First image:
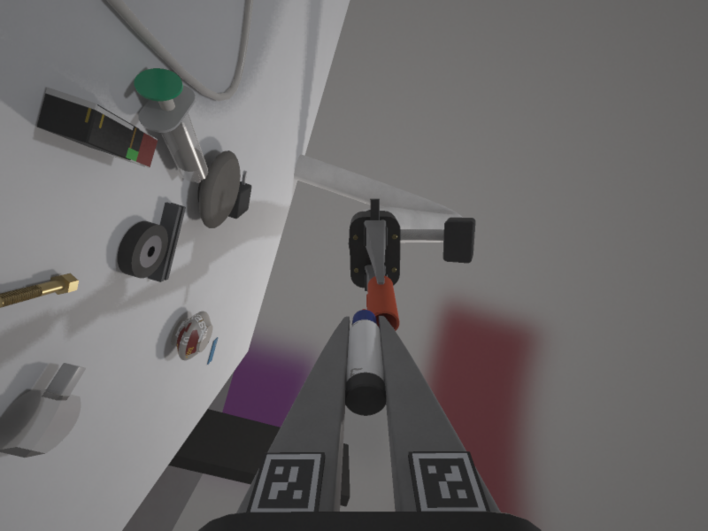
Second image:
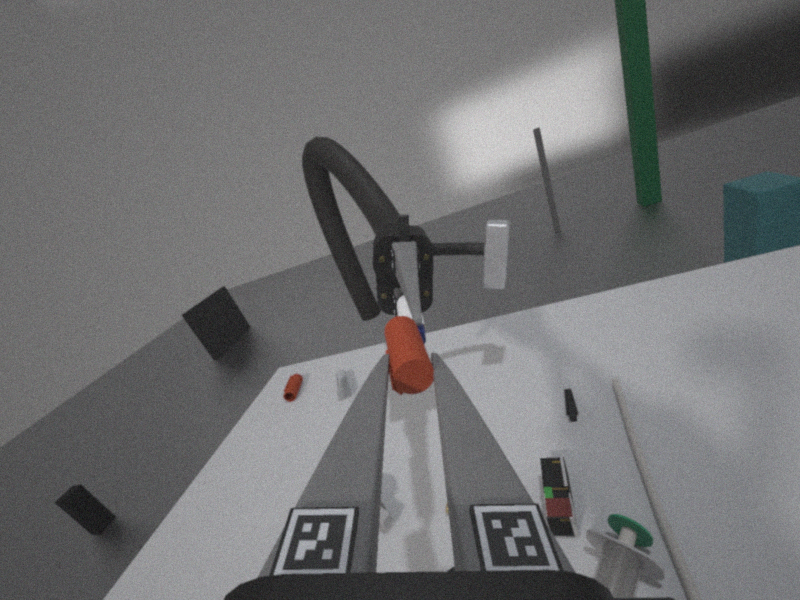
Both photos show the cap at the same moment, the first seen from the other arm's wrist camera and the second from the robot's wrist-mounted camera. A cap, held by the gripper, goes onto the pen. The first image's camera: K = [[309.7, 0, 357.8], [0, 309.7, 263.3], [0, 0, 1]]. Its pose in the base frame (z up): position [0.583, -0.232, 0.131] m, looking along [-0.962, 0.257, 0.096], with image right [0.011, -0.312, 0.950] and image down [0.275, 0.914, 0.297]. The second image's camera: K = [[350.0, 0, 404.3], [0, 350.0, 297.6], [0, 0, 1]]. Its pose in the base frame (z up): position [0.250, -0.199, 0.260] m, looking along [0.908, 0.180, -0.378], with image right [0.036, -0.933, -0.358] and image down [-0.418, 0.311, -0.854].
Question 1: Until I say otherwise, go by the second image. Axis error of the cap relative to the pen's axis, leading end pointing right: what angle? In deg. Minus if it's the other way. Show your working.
Leading end at (400, 330)
30 mm back along its center line: (409, 360)
If it were straight, that would be at (405, 360)
The difference has a component of 4.4 px right
At about 2.13 px/mm, that's 4.4 / 2.13 = 2.1 mm
Its tail end leans asin(2.1 / 30) = 4° that way, so its leading end points left
Answer: -4
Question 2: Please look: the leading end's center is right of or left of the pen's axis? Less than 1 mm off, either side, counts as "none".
left
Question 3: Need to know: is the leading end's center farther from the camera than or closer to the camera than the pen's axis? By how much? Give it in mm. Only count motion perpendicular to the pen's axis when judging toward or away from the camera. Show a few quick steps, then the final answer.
The second image: leading end at (400, 330), pen at (416, 347)
The first image: leading end at (384, 323), pen at (364, 312)
Let g be the gap along the axis, d the offset away from the second image's camera, and s the offset to the right in the second image
s ≈ -7.1 mm
In the second image it looks -10.7 mm out along the axis: 0.53 g + 0.85 d + 0.03 s = -10.7
In the first image it looks 11.8 mm across the axis (right is positive): -0.99 d + 0.13 s = 11.8
Solving: g = 0.8 mm, d = -12.9 mm
Answer: closer, 12.9 mm
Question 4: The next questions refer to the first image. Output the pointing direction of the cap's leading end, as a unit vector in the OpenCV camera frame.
[-0.01, 0.45, -0.90]
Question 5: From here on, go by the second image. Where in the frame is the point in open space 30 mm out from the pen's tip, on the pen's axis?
(423, 379)
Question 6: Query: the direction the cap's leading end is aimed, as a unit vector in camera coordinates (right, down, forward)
[-0.15, -0.39, 0.91]
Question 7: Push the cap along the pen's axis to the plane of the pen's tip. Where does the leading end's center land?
(400, 329)
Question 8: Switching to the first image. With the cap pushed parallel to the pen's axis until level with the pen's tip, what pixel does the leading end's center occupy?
(384, 324)
